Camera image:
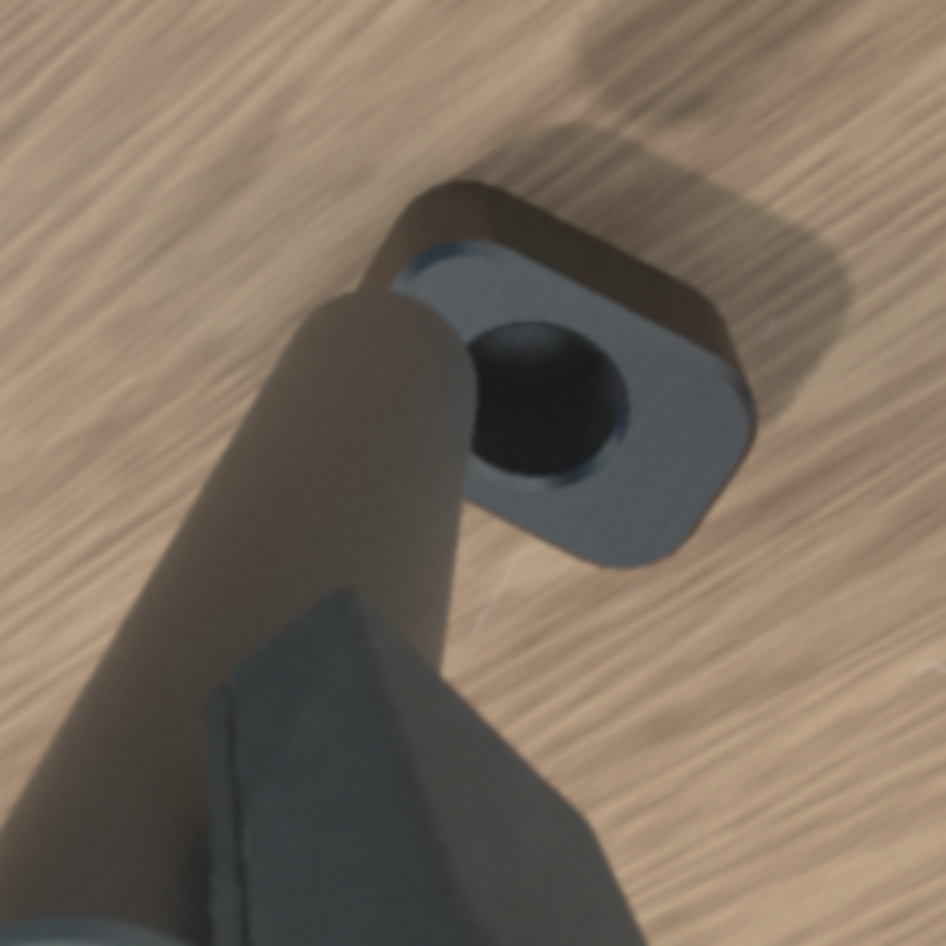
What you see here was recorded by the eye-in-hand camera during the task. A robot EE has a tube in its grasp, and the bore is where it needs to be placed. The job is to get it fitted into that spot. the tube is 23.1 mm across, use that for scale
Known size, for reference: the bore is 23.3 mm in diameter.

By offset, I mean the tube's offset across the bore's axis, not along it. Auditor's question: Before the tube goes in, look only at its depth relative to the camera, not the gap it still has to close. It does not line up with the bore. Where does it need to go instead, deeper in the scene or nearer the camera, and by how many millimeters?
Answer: Deeper in the scene, 19.7 mm

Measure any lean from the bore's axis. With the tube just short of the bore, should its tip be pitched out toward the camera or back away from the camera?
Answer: Out toward the camera

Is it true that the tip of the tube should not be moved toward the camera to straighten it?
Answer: No

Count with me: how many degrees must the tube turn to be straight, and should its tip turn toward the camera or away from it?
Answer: 13.5 degrees, toward the camera.

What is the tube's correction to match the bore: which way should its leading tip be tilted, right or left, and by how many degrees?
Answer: Left, 3.1 degrees

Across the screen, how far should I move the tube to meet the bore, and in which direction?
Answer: 19.3 mm to the right

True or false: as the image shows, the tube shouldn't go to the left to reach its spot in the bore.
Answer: True

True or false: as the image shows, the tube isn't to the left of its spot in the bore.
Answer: False
